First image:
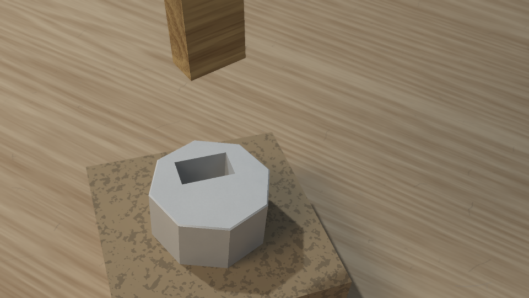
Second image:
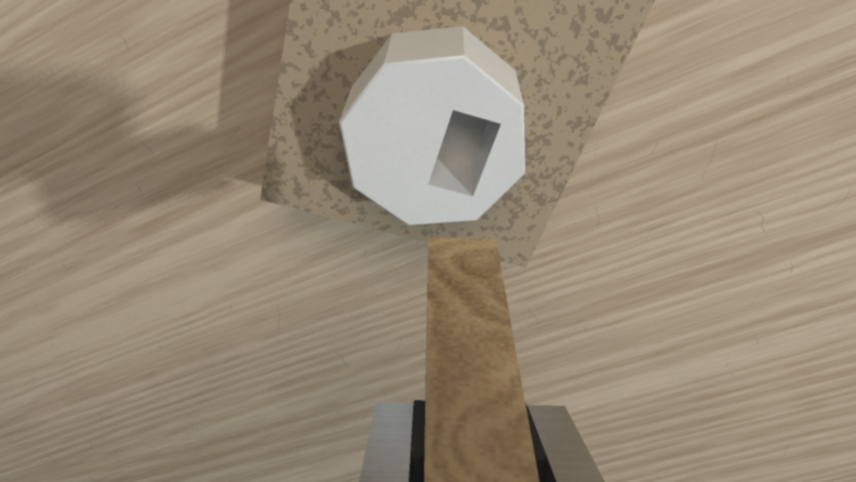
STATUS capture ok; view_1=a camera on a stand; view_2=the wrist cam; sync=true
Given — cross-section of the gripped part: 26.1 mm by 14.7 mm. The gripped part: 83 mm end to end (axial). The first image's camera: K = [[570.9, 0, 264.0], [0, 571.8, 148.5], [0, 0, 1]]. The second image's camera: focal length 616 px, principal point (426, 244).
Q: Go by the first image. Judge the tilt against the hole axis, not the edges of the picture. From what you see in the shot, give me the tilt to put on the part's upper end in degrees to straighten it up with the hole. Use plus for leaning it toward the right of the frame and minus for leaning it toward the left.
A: 5°

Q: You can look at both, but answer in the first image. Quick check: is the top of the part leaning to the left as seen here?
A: Yes.

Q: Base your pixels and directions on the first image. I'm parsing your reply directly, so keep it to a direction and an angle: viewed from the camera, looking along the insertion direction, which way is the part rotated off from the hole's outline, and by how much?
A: counterclockwise 15°

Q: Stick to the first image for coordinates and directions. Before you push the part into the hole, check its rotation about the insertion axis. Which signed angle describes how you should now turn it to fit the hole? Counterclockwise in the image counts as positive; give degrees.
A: -15°

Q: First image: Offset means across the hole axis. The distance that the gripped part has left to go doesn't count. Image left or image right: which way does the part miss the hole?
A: Image right

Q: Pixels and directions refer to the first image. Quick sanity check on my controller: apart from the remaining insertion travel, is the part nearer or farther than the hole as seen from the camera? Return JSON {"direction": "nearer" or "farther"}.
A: {"direction": "nearer"}

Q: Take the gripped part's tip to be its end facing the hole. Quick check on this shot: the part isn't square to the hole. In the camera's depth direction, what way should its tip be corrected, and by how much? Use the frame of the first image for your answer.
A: Toward the camera, 2°
